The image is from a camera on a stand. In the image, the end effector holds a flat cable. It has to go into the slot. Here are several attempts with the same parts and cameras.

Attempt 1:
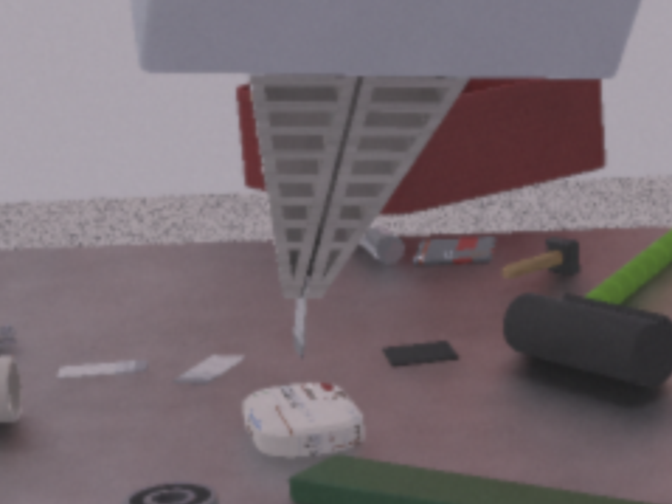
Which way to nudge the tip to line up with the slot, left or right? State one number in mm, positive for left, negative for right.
-3
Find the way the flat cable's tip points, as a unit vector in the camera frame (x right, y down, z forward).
[-0.04, 0.97, 0.25]

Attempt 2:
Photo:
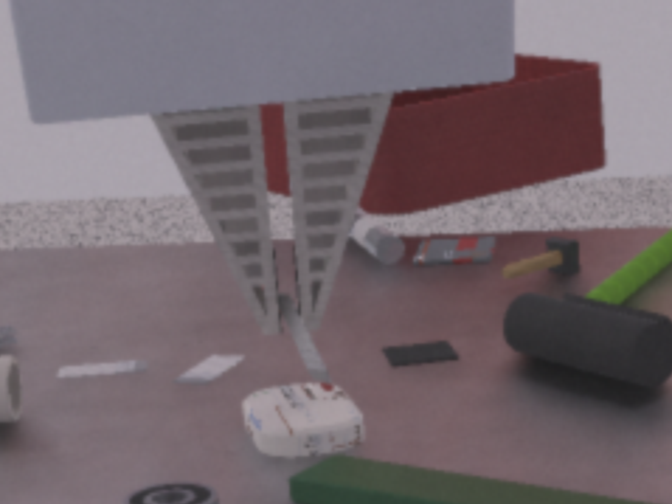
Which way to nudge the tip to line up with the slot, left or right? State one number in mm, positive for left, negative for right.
3
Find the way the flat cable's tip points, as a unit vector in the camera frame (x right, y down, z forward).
[0.42, 0.88, 0.22]

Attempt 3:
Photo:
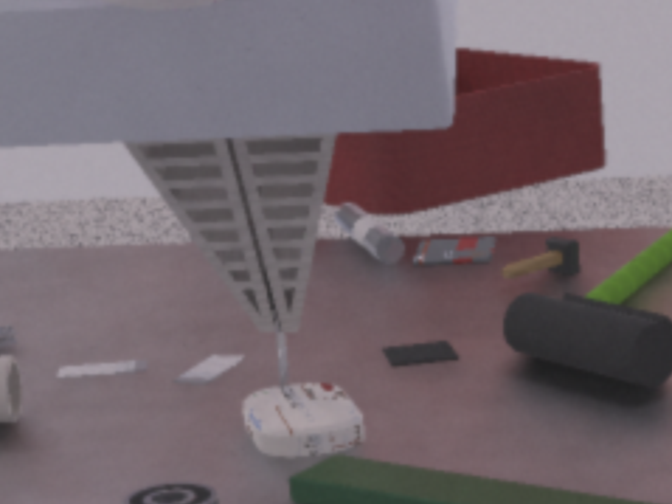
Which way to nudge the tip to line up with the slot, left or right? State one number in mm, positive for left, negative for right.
-7
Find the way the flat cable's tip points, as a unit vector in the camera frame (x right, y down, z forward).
[0.09, 0.95, 0.29]

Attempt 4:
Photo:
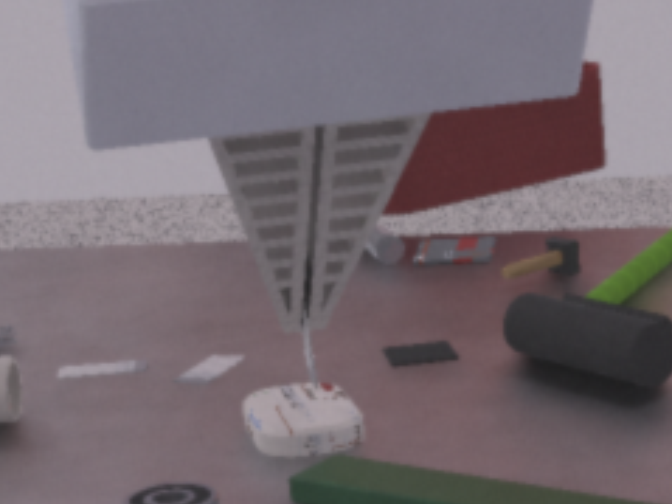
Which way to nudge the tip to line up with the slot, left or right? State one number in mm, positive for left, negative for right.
1
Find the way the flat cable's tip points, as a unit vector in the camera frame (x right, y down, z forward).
[0.16, 0.95, 0.26]

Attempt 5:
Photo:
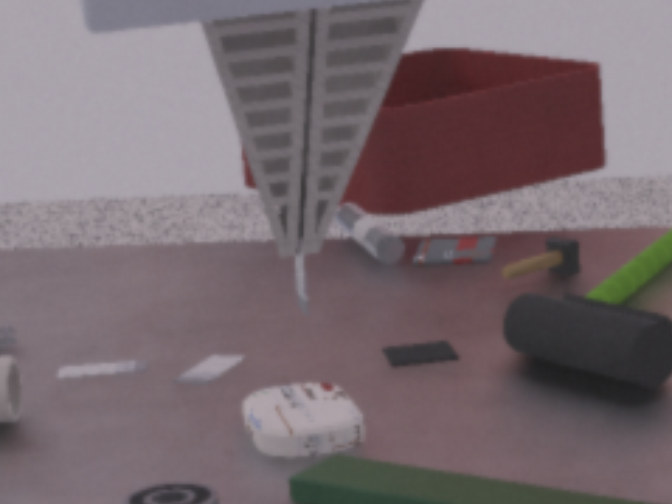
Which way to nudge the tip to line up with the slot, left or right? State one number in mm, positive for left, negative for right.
0
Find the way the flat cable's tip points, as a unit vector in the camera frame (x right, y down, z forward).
[0.10, 0.97, 0.21]

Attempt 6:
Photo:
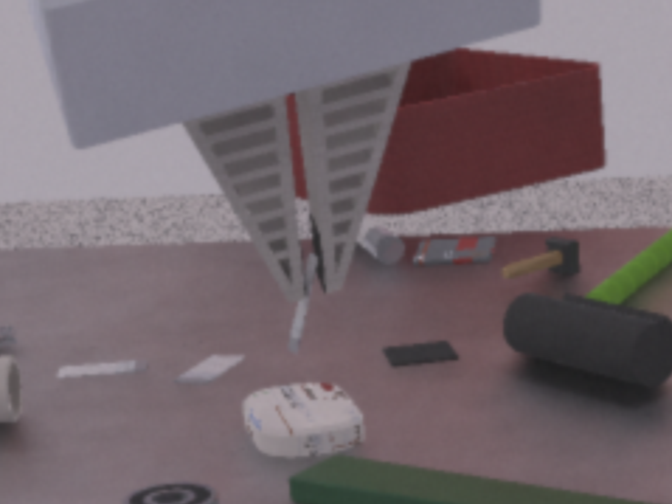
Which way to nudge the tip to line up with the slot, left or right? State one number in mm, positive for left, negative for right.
-4
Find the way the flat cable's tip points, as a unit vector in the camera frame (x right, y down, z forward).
[-0.22, 0.98, 0.00]

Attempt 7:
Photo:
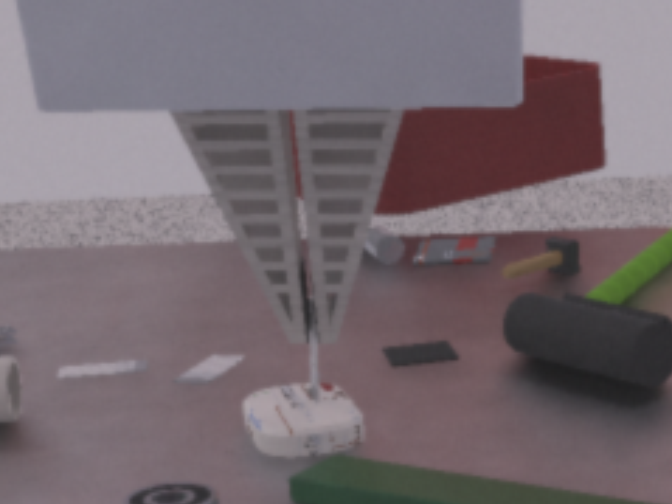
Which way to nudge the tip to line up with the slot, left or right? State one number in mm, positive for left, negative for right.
1
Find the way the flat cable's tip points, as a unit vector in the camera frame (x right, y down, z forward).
[0.04, 0.98, 0.20]

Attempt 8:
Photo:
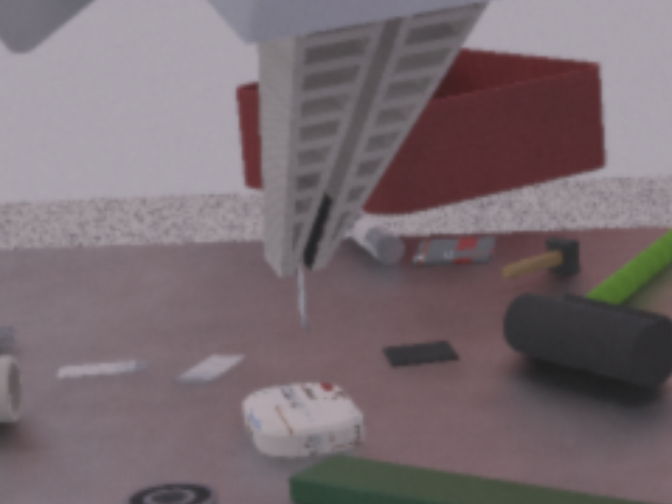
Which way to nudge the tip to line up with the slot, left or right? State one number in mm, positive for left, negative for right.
0
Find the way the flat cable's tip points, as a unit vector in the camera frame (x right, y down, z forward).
[0.09, 0.97, 0.20]
